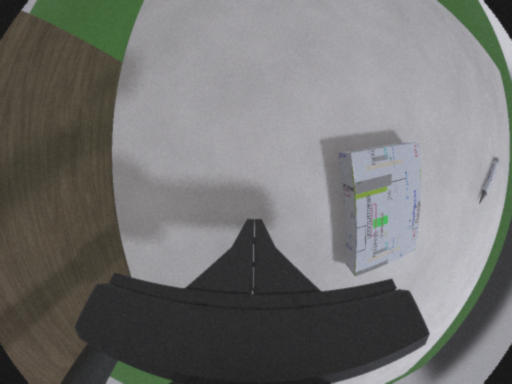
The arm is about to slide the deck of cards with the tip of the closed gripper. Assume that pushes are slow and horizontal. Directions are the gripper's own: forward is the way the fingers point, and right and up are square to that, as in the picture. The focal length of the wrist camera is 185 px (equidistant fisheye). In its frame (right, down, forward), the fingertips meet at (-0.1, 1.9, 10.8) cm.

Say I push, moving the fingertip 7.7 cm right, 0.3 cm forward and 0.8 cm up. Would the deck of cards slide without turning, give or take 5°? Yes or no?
Yes

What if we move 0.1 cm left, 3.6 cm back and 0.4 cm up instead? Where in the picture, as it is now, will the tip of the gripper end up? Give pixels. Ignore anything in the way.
(250, 267)
